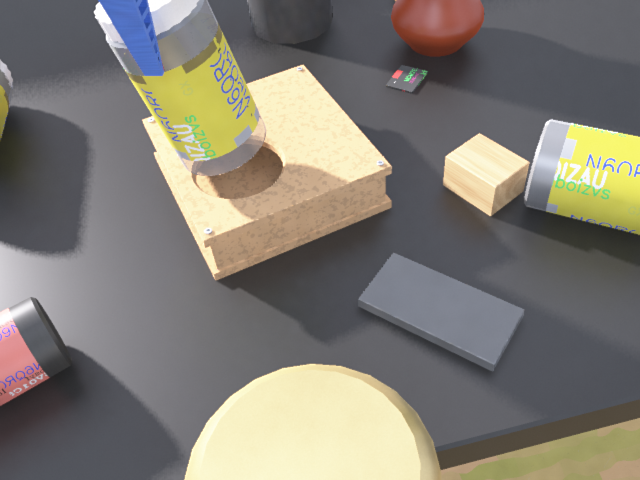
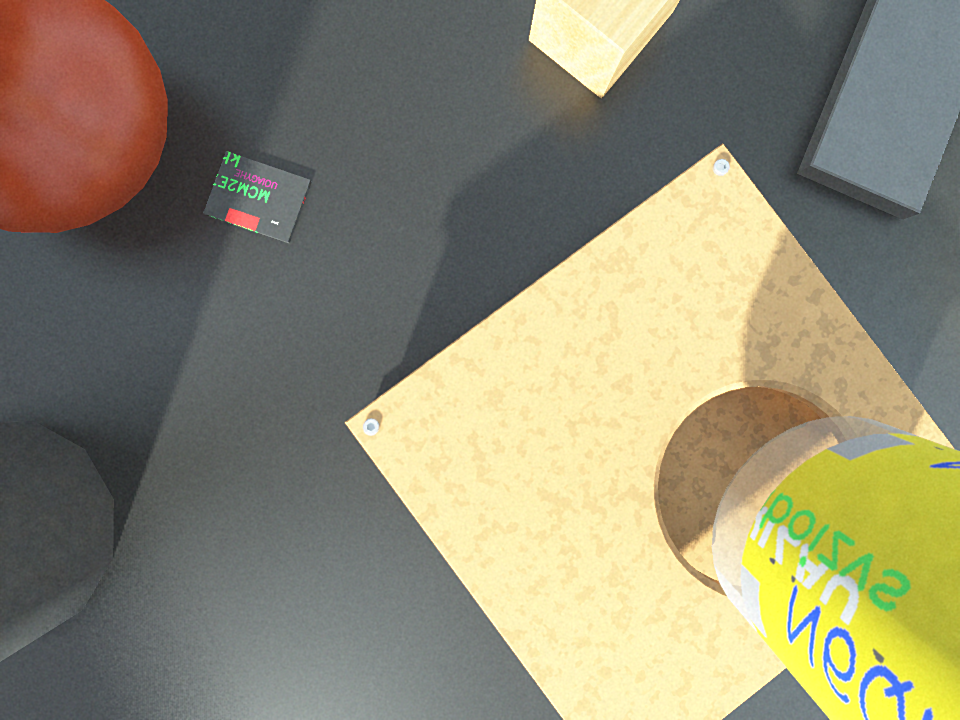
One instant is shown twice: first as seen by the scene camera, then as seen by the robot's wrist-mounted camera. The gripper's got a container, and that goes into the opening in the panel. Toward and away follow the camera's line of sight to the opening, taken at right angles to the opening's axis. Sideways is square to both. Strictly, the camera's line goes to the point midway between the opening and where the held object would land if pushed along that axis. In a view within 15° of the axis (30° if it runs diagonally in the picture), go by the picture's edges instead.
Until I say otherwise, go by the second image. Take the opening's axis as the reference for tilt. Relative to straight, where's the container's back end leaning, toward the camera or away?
It's leaning away from the camera.
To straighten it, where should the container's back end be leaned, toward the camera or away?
It should be leaned toward the camera.
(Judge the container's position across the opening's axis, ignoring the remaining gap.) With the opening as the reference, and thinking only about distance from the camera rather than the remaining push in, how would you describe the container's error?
Further from the camera than the target
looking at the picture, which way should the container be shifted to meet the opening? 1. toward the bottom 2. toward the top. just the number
2
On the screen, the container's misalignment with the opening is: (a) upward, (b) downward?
(b) downward
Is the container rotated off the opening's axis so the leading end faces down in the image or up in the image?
up
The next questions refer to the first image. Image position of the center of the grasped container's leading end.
(225, 145)
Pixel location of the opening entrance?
(238, 165)
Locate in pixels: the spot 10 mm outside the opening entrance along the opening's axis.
(235, 154)
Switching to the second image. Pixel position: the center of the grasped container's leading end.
(821, 526)
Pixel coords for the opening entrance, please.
(763, 490)
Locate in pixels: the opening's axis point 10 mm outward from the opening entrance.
(784, 498)
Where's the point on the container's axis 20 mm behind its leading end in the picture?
(889, 573)
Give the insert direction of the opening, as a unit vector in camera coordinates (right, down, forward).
[-0.03, 0.04, 1.00]
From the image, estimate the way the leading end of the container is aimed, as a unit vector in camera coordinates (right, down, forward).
[-0.06, -0.18, 0.98]
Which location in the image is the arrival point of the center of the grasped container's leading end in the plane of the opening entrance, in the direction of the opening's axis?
(775, 507)
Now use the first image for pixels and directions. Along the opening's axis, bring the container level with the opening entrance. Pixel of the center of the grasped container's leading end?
(230, 168)
